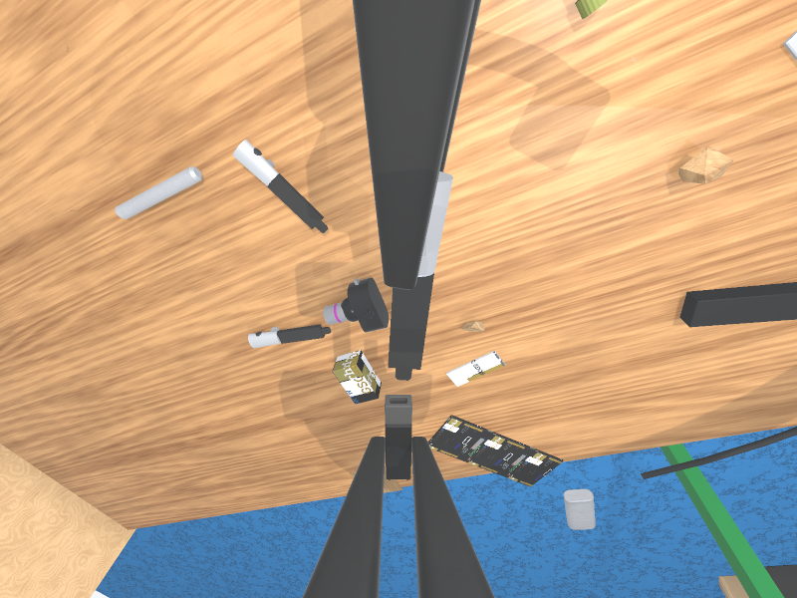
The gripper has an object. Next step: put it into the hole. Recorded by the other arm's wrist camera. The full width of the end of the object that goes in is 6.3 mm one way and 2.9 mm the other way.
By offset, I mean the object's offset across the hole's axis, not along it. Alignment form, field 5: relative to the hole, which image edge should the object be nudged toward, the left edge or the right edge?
Left edge

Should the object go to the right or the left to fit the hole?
It should go to the left.

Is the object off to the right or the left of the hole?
It's off to the right.

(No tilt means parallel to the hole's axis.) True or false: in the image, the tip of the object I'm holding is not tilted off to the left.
False

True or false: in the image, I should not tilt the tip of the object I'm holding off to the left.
True

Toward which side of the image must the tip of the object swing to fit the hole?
Right

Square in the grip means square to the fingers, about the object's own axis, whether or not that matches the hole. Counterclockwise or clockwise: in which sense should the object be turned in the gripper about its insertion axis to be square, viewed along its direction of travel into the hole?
Clockwise

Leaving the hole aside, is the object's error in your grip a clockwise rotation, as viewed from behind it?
No

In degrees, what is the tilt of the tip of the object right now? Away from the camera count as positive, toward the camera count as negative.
+13.6°

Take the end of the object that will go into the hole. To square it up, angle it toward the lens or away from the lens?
Toward the lens

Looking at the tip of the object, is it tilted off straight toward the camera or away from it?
Away
